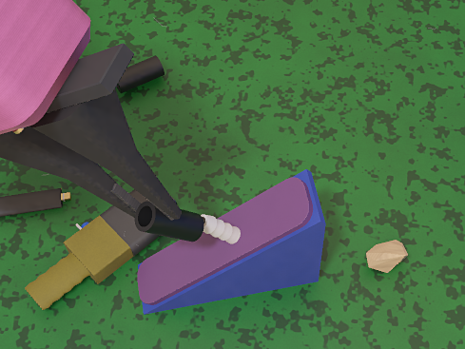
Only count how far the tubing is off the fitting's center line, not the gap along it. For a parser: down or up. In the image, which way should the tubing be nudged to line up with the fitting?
up
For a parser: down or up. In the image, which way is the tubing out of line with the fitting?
down
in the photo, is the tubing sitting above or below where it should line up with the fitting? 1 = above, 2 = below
2
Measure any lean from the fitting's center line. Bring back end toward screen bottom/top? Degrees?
Toward screen top, 7°
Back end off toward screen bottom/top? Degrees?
Toward screen bottom, 7°
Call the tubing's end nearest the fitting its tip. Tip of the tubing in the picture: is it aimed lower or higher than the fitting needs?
higher
